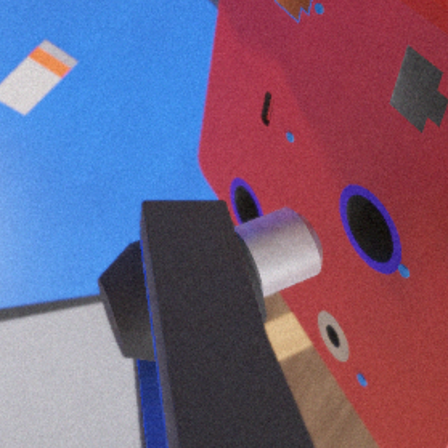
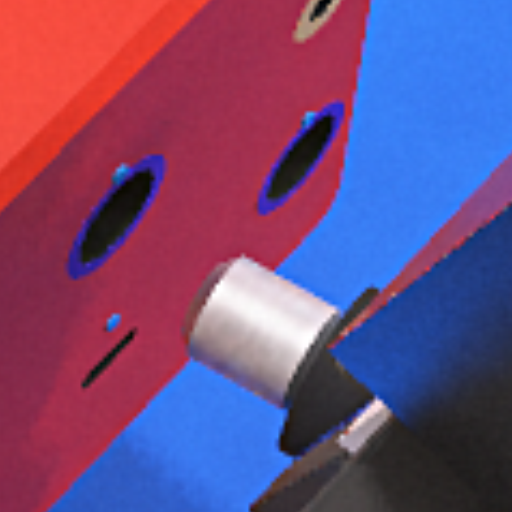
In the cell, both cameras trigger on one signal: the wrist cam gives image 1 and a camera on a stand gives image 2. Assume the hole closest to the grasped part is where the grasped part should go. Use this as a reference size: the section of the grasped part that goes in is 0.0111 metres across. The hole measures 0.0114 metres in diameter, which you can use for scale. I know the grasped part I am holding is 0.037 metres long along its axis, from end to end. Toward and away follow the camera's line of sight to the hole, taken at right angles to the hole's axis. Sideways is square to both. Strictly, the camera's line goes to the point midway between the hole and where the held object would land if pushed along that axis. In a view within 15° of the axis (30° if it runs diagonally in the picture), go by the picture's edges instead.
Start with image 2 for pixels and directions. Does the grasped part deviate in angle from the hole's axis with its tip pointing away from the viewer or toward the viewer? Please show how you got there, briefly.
If it were straight, the grasped part would be seen about 75° from end-on
It's seen about 78° from end-on
Its tail end leans 78 - 75 = 3° away from the viewer, so its tip points toward the viewer
Answer: Toward
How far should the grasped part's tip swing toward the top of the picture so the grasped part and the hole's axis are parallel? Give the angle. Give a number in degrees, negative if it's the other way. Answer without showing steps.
8
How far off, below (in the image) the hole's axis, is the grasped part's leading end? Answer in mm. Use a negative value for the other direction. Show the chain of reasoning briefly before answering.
Tip at (202, 298), hole at (116, 216)
Gap along the axis ≈ 11.7 mm
Pushed straight in, it lands at (109, 228)
Its miss has a component of 13.3 px toward the bottom of the picture
Scale that way ≈ 10.3 px/mm
Offset = 13.3 / 10.3 = 1.3 mm
Answer: 1.3
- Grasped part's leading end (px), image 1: (308, 236)
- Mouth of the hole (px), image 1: (368, 228)
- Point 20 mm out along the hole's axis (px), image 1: (270, 259)
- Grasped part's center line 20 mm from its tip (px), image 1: (203, 279)
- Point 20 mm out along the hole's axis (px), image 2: (275, 337)
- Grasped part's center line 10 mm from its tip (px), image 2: (291, 349)
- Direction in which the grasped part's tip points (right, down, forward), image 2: [-0.84, -0.50, 0.22]
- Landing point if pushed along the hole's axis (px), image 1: (365, 219)
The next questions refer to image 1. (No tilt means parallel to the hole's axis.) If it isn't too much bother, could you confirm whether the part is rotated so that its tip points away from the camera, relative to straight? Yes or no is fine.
No
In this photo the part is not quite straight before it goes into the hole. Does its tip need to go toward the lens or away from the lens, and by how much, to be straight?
Away from the lens, 7°
